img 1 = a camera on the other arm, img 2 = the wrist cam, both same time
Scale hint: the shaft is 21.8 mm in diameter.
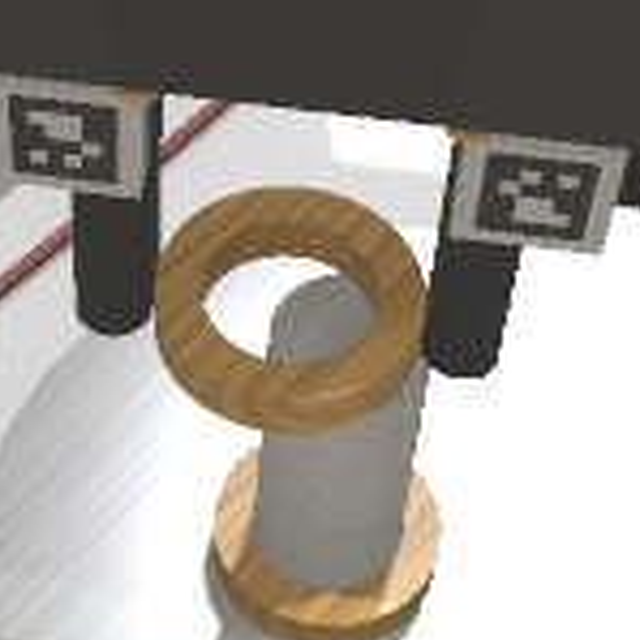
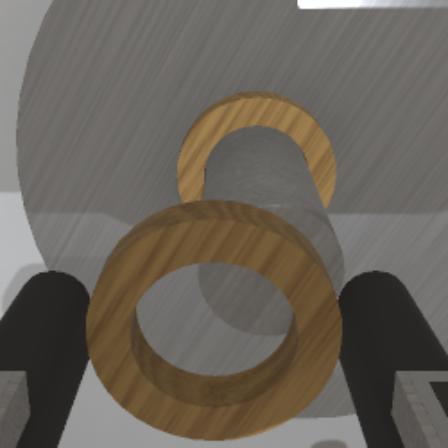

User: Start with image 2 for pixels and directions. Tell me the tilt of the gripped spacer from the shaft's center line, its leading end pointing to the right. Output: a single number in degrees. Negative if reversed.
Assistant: 0
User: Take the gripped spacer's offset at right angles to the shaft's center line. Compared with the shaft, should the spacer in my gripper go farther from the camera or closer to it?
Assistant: It should go closer to the camera.
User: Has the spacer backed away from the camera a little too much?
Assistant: Yes
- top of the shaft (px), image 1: (351, 338)
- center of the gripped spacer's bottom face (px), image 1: (287, 324)
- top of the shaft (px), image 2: (271, 272)
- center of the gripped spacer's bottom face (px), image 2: (214, 310)
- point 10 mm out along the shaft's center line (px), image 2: (276, 306)
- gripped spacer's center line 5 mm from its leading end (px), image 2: (214, 329)
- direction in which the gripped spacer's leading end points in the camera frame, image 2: [0.00, -0.37, 0.93]
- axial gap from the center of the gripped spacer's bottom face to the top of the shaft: 5 mm
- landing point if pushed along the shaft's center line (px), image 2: (215, 291)
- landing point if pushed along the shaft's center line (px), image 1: (285, 350)
